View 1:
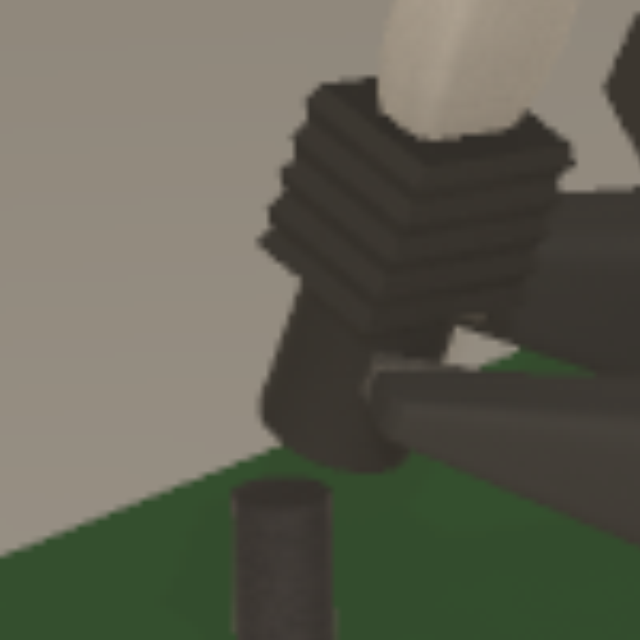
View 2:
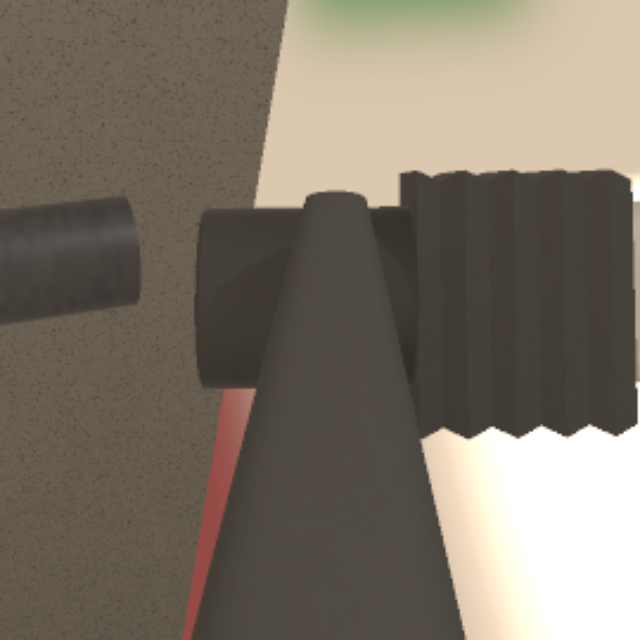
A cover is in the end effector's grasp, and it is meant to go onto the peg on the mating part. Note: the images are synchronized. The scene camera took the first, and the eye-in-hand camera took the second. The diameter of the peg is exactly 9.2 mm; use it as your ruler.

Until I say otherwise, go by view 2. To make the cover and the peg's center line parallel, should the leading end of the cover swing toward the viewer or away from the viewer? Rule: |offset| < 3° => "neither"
Toward

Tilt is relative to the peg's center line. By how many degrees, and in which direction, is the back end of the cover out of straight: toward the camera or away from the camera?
20°, toward the camera

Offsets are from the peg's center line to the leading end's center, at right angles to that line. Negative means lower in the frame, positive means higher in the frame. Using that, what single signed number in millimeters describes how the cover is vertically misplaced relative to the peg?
-4.7 mm

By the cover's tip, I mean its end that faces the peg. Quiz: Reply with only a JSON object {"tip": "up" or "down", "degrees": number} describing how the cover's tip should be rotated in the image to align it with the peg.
{"tip": "down", "degrees": 8}

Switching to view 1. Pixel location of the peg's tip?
(281, 492)

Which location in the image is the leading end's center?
(333, 430)

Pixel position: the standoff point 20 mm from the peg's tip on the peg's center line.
(276, 282)

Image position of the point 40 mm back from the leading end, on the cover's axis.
(467, 55)

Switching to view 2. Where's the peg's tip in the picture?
(127, 250)

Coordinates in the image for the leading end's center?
(203, 297)

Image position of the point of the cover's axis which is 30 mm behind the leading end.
(563, 292)

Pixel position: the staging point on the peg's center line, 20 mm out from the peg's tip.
(349, 220)

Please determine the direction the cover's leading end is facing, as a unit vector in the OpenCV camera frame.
[-1.00, 0.00, -0.06]

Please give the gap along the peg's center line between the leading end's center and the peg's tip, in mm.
5.3 mm

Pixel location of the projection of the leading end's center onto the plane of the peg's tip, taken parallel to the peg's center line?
(139, 307)

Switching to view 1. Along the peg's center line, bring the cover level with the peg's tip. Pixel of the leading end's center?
(334, 485)
